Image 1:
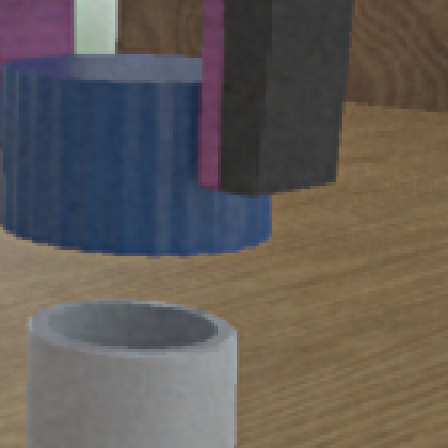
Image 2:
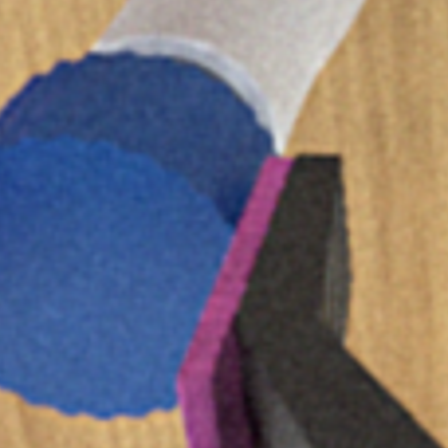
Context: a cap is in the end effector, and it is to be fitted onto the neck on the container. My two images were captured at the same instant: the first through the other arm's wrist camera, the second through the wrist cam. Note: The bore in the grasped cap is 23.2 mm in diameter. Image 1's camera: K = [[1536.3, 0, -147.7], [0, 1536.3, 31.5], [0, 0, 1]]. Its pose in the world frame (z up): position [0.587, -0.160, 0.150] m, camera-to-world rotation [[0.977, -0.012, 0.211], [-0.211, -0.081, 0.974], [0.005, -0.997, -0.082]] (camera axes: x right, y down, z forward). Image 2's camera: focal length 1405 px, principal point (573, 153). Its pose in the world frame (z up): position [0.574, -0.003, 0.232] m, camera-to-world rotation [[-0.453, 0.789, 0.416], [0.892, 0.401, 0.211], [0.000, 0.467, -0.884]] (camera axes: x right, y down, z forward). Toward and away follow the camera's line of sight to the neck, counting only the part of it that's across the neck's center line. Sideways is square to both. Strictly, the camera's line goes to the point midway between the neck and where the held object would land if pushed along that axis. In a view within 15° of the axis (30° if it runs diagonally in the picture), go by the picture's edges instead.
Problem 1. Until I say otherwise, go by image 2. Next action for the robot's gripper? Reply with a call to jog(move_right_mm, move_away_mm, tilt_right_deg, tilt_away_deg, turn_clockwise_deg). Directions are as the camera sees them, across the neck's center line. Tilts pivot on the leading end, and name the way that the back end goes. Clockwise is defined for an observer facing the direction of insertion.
jog(0.0, 0.0, 0, 0, 0)
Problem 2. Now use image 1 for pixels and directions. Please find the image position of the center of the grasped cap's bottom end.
(133, 226)
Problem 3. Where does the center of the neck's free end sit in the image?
(131, 324)
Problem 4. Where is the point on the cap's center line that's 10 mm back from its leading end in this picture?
(135, 133)
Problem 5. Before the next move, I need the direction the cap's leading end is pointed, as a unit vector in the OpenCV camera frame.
[-0.01, 1.00, 0.08]
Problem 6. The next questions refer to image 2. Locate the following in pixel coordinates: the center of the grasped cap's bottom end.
(141, 186)
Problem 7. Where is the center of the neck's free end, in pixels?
(169, 136)
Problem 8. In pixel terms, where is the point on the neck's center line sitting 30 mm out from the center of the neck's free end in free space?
(76, 303)
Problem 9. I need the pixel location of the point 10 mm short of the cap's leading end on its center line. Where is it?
(110, 242)
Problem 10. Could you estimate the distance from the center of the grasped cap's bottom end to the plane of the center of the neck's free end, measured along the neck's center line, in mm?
10.5
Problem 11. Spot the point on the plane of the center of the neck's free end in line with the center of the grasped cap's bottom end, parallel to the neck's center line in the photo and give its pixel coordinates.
(169, 136)
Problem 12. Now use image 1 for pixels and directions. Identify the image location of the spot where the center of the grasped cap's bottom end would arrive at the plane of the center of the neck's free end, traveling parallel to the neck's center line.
(131, 324)
